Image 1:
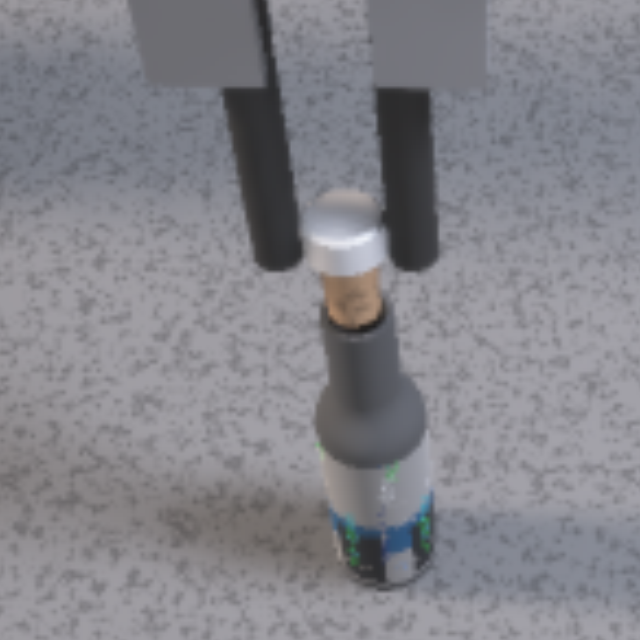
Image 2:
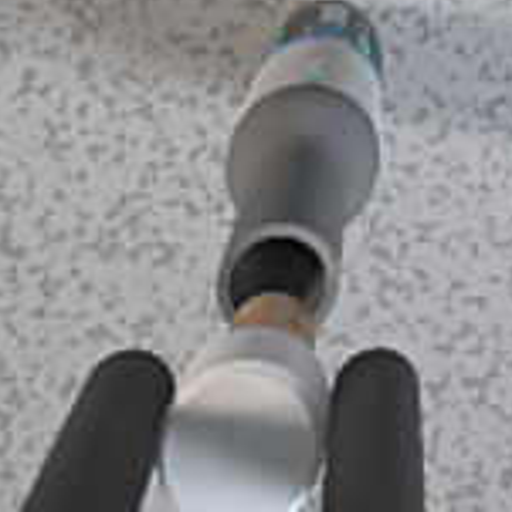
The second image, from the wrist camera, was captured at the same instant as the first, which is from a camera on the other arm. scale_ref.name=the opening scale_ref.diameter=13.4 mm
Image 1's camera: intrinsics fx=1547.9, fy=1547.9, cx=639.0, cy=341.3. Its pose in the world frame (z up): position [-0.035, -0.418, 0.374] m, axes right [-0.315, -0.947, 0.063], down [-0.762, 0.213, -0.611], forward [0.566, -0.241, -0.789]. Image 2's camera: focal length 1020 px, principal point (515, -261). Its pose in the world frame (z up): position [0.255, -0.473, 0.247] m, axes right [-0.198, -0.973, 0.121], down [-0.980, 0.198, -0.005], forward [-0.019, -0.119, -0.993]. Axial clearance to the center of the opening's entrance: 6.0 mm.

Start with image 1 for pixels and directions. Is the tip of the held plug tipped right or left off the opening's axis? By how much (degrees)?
right, 0.1°
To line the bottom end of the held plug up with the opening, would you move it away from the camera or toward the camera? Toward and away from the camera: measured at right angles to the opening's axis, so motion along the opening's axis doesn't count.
away
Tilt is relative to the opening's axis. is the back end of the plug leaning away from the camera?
yes
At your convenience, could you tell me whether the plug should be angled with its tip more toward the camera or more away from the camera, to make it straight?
Away
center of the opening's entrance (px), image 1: (357, 311)
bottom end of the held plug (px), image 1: (354, 308)
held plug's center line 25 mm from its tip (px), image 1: (343, 221)
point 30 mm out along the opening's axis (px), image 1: (345, 220)
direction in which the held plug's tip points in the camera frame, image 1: [-0.04, 0.70, 0.71]
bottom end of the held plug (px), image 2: (272, 337)
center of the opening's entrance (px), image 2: (277, 283)
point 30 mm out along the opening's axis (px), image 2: (247, 429)
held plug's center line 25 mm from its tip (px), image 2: (242, 444)
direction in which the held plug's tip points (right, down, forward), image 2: [-0.11, 0.12, 0.99]
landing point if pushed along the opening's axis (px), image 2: (277, 312)
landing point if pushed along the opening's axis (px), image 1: (356, 325)
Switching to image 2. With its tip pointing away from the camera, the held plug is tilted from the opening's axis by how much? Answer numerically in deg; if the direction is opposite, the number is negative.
6.4
